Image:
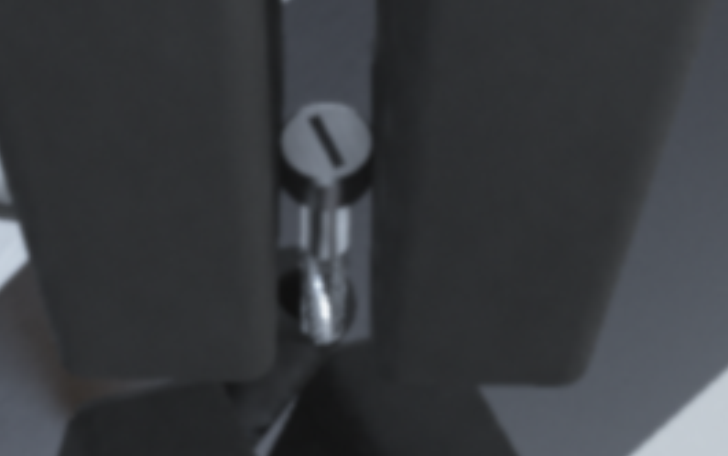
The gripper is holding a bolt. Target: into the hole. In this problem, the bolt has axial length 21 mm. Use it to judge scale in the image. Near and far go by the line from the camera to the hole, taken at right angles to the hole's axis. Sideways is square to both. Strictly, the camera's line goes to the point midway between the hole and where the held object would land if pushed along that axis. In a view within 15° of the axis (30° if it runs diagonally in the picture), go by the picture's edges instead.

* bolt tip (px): x=323, y=325
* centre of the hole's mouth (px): x=304, y=295
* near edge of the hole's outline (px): x=289, y=315
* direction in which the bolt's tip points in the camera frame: [0.01, 0.43, 0.90]
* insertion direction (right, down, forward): [-0.33, 0.41, 0.85]
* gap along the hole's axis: 1.4 mm
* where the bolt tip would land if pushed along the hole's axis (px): x=316, y=334

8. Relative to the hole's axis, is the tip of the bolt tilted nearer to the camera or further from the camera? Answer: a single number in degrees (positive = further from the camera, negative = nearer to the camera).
11

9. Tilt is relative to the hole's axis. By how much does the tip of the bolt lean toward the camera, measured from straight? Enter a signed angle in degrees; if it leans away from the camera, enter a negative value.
-11°

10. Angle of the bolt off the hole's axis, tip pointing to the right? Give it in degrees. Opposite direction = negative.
17

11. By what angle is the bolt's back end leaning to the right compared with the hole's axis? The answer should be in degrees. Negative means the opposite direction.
-17

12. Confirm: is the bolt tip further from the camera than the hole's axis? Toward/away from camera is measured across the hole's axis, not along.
no

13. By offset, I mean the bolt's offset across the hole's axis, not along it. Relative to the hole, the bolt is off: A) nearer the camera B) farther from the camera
A
